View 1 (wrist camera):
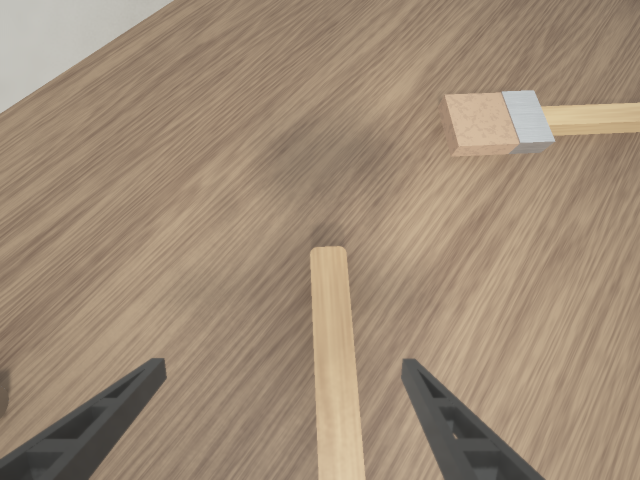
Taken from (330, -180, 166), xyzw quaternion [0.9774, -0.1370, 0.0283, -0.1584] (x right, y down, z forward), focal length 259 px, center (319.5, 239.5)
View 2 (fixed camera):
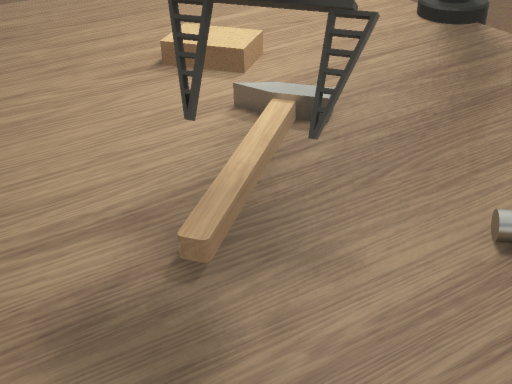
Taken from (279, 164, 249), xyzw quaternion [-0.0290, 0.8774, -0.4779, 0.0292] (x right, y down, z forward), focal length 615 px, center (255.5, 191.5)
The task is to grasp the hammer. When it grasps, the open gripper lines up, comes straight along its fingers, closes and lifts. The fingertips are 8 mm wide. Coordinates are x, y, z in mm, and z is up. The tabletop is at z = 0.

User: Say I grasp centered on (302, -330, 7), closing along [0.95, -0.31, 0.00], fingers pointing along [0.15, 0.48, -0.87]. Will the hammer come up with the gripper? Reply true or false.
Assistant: true
